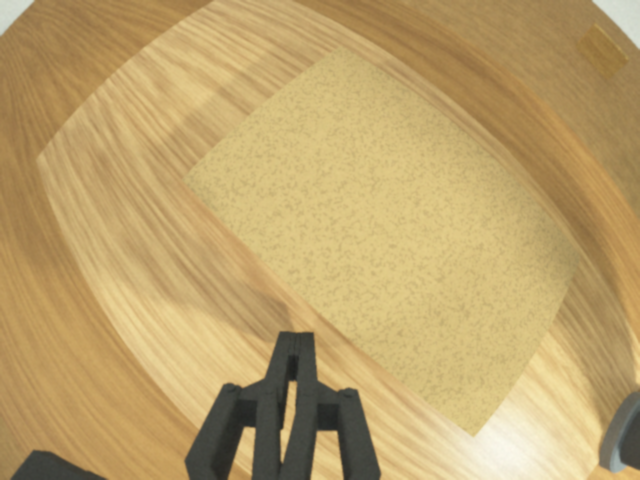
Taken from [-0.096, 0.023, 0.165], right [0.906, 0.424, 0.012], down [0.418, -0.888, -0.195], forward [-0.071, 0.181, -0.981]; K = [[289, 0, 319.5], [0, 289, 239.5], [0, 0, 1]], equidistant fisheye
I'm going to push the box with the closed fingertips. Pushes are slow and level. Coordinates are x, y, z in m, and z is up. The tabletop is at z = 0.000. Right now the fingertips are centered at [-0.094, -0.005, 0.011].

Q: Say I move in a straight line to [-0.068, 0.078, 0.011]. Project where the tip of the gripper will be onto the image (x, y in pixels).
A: [402, 228]

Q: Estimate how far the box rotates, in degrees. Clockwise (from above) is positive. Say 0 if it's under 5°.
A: 0

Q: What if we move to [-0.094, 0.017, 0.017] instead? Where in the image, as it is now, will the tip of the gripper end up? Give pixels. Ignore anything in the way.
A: [314, 309]

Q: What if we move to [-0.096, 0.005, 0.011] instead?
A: [301, 326]

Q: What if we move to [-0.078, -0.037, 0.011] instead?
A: [299, 407]
